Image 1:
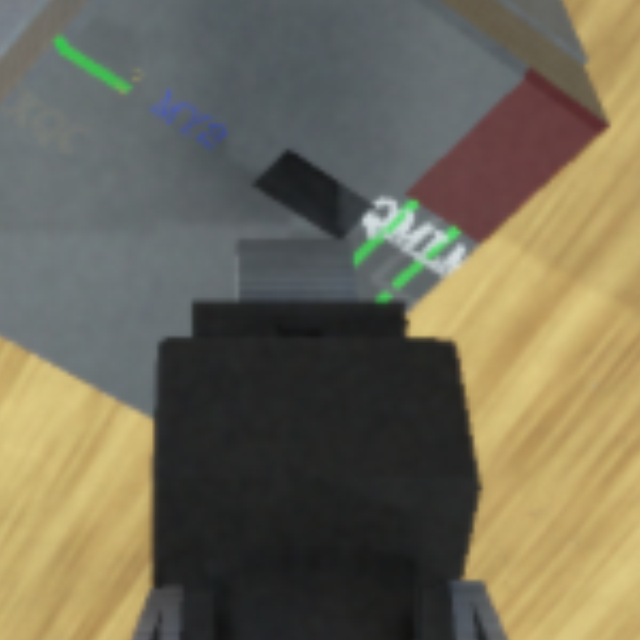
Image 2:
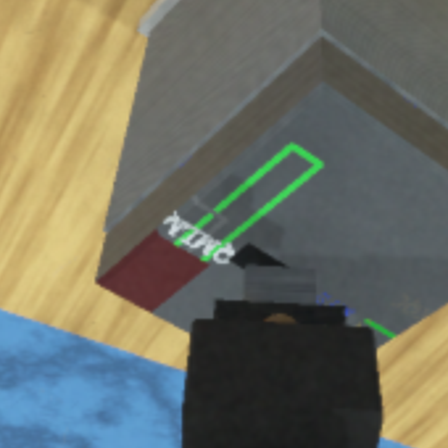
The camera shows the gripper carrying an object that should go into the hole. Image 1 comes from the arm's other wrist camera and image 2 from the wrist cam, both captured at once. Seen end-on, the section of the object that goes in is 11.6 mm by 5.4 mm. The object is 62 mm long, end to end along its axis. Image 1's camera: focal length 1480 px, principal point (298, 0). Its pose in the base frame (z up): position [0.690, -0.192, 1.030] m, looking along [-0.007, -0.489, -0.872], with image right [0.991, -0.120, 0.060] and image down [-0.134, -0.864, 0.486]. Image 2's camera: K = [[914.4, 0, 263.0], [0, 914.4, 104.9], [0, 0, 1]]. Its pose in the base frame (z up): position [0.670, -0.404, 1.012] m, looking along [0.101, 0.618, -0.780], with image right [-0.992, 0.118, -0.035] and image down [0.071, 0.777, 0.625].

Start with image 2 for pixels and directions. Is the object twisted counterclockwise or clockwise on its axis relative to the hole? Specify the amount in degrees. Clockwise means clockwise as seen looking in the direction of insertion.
Counterclockwise, 37°

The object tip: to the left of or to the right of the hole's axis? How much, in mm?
Right, 2.5 mm

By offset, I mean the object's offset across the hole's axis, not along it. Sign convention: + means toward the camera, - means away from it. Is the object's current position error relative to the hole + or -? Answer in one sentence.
The error is +.

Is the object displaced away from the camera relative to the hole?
No

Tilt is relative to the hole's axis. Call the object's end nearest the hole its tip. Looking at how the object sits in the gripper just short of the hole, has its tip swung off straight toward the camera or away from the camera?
Its tip has swung 6° away from the camera.

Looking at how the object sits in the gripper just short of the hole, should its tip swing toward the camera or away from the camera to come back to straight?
Its tip should swing 6° toward the camera.

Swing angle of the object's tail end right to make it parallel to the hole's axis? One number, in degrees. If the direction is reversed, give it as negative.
-1
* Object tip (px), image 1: (292, 257)
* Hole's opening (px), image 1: (314, 195)
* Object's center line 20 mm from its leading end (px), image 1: (301, 416)
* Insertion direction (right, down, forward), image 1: [-0.06, -0.49, 0.87]
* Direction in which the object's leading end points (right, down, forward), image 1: [-0.04, -0.58, 0.82]
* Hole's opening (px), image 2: (264, 266)
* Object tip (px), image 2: (279, 278)
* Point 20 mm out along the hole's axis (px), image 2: (260, 364)
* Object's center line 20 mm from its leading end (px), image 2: (278, 373)
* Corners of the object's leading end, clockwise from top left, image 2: (246, 264), (313, 268), (310, 291), (245, 287)
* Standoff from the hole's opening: 5.5 mm
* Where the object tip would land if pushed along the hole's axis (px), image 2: (279, 253)
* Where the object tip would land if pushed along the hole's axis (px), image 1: (289, 224)
